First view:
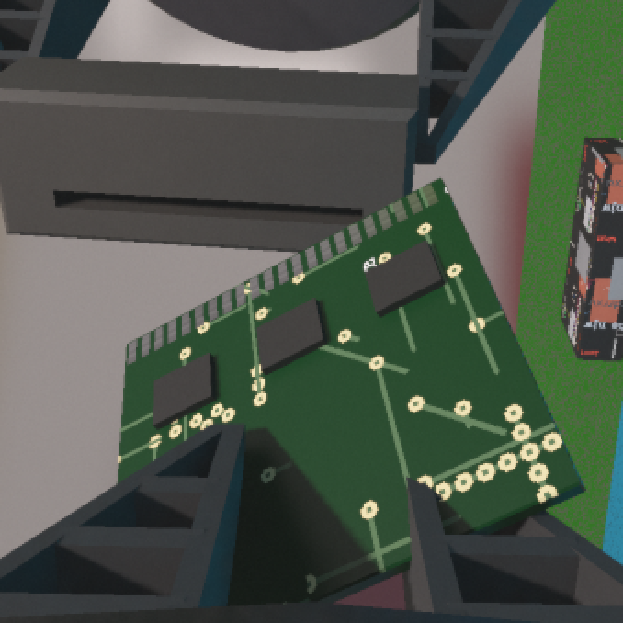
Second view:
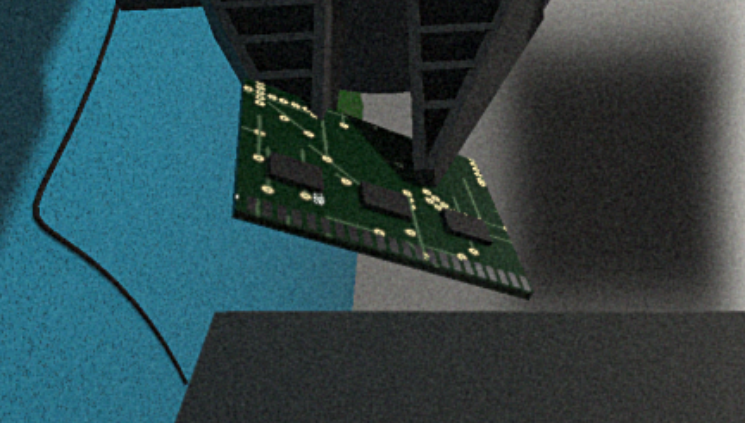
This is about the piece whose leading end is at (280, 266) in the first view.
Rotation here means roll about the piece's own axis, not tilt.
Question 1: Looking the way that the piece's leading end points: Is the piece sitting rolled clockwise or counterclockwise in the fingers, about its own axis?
counterclockwise
